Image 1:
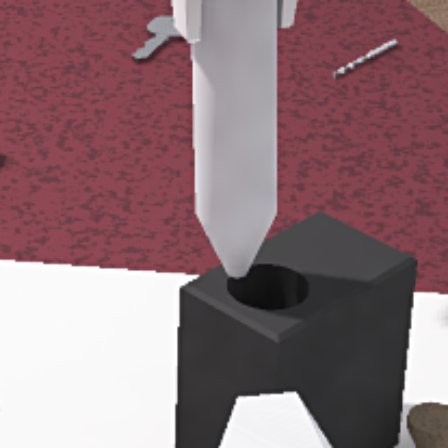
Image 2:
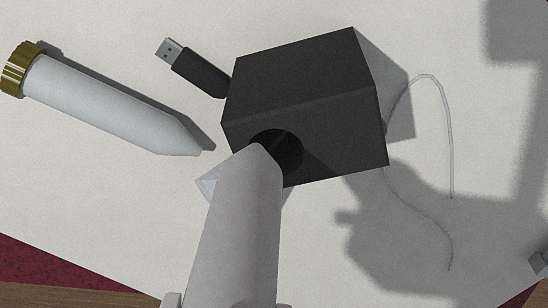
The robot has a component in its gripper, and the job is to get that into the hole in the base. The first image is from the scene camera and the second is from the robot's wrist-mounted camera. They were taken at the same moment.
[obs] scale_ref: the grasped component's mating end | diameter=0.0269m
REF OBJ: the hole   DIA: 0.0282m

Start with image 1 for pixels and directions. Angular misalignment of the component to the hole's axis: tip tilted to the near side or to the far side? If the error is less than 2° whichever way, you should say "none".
none

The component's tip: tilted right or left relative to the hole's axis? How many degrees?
right, 3°

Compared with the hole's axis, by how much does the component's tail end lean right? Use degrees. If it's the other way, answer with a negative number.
-3

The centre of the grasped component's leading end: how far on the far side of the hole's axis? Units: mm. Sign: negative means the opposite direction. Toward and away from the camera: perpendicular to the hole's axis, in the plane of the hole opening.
0
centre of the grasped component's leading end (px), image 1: (237, 272)
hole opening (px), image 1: (268, 286)
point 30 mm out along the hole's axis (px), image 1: (272, 210)
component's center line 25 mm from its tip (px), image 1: (236, 207)
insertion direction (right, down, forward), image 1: [0.00, 0.87, 0.50]
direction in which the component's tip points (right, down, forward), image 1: [0.05, 0.88, 0.47]
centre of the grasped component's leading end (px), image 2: (255, 148)
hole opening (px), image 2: (275, 153)
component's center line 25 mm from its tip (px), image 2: (250, 179)
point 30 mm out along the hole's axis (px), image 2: (274, 193)
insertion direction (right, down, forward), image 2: [0.01, -0.56, 0.83]
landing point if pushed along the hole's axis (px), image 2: (256, 143)
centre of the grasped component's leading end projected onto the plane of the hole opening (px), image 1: (236, 284)
